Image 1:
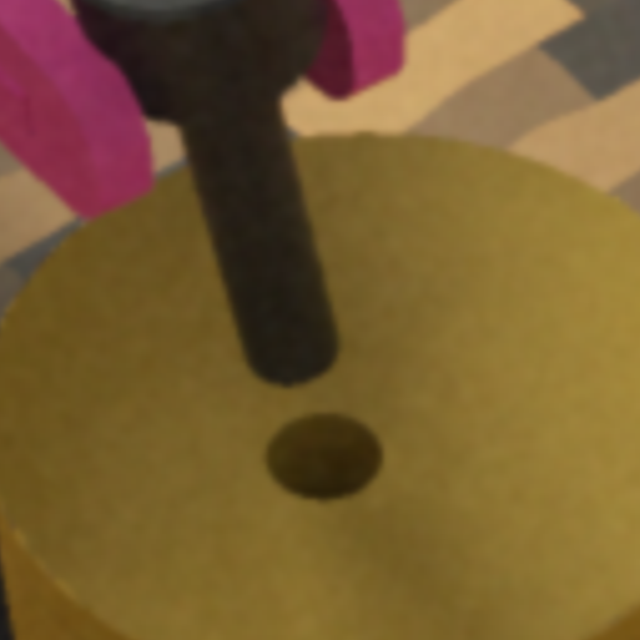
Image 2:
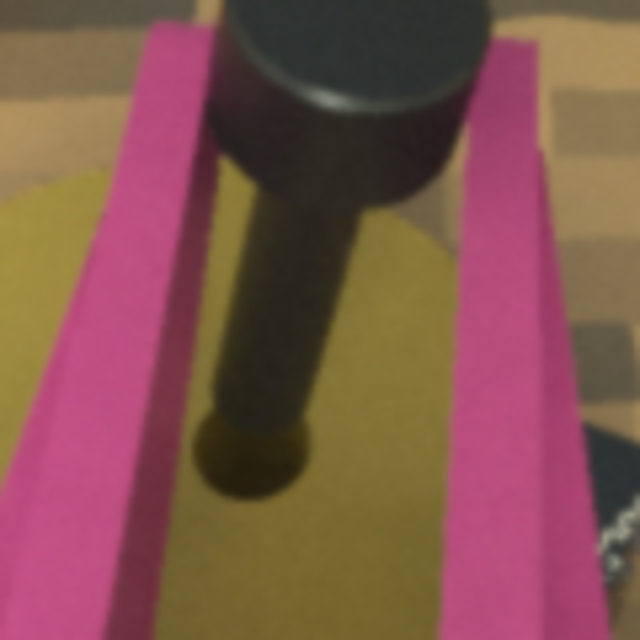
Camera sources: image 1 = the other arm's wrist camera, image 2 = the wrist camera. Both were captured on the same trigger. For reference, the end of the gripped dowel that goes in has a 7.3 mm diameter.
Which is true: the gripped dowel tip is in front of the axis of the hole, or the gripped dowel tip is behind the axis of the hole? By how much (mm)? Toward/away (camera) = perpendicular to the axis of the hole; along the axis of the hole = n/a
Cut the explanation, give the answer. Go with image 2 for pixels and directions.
in front, 1.8 mm

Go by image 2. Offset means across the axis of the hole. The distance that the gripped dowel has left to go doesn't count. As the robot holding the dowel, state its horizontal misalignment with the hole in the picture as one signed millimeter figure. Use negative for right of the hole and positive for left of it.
-1.0 mm

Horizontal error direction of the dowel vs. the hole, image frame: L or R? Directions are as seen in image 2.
R

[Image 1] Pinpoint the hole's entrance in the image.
[324, 456]

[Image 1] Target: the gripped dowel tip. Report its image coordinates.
[292, 346]

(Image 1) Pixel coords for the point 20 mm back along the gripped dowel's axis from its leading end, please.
[242, 163]

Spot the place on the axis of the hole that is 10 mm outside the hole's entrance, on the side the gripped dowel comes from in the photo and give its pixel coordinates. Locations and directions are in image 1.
[319, 361]

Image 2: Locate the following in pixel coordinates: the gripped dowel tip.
[261, 389]

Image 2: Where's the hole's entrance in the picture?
[252, 445]

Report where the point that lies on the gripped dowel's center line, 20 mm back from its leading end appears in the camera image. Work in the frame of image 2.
[302, 226]

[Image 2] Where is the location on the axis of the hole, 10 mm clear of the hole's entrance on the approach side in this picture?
[245, 376]

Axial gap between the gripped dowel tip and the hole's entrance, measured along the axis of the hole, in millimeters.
11.0 mm

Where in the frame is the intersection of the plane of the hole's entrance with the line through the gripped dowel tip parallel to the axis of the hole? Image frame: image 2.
[268, 465]

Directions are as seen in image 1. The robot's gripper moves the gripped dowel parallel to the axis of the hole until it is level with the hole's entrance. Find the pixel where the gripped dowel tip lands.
[298, 451]

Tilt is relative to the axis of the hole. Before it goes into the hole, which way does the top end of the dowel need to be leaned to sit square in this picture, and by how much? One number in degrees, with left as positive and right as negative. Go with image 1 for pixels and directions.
-8°

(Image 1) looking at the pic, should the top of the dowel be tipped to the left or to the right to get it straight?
right
